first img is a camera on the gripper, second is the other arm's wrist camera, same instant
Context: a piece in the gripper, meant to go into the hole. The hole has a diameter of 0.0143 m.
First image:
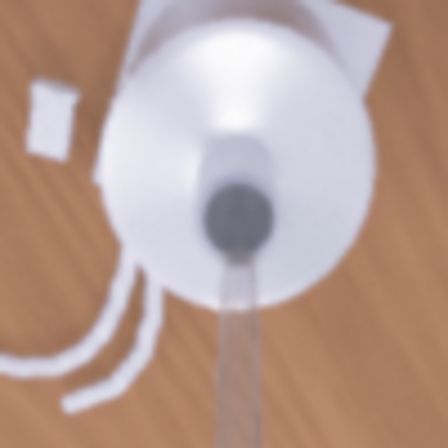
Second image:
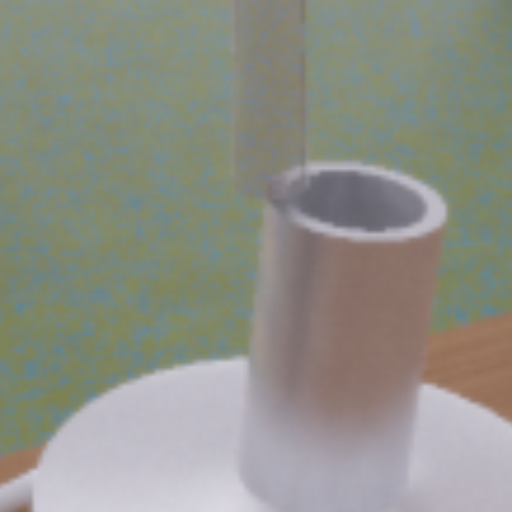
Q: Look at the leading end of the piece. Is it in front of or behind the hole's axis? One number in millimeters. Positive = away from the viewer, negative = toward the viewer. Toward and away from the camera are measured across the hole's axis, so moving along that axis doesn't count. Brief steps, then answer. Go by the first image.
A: The first image: tip at (239, 266), hole at (238, 220)
The second image: tip at (270, 185), hole at (356, 199)
Let g be the gap along the axis, d the offset away from the first image's camera, and s the offset to the right in the first image
s ≈ -0.1 mm
In the first image it looks 8.5 mm out along the axis: 0.28 g + 0.96 d = 8.5
In the second image it looks 0.3 mm out along the axis: 0.91 g - 0.03 d - 0.4 s = 0.3
Solving: g = 0.6 mm, d = 8.7 mm
=> 8.7
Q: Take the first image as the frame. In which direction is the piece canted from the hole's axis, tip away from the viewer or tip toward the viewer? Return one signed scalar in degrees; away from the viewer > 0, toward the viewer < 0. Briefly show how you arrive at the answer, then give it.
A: If it were straight, the piece would be seen about 18° from end-on
It's seen about 25° from end-on
Its tail end leans 25 - 18 = 7° away from the viewer, so its tip points toward the viewer
=> -7
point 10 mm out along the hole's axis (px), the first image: (239, 236)
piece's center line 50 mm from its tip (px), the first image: (239, 398)
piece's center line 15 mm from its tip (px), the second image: (268, 41)
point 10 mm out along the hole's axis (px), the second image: (368, 106)
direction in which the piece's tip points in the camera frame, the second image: [0.01, 0.95, 0.31]
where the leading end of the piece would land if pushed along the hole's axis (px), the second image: (269, 190)
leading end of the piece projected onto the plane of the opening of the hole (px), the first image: (239, 265)
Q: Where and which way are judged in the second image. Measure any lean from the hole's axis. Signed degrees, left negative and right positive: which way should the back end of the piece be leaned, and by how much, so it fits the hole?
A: +7°
